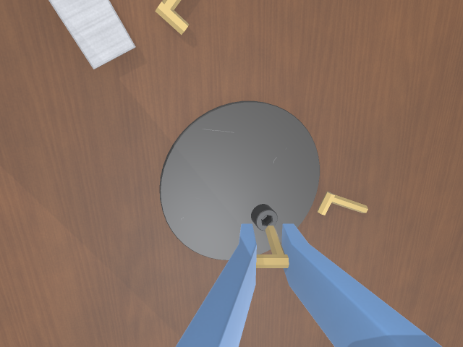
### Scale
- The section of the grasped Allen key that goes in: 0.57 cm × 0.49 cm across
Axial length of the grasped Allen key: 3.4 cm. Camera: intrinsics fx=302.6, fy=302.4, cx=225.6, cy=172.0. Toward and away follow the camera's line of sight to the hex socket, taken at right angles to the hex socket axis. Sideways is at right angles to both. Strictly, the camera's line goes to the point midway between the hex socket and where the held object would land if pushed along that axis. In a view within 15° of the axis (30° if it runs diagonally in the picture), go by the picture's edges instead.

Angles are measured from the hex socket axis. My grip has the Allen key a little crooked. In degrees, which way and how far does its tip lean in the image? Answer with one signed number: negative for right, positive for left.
-10°
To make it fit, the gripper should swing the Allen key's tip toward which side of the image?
Left
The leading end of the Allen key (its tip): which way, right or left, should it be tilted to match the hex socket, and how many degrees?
Left, 10°
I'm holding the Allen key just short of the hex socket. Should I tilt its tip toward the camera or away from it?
Toward the camera.
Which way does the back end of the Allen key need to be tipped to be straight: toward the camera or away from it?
The back end needs to be tipped away from the camera.
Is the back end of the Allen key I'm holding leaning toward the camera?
Yes.
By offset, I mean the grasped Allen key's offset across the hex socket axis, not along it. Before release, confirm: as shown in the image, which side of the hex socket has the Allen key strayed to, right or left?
Left
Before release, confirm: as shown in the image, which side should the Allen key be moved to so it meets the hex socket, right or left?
Right
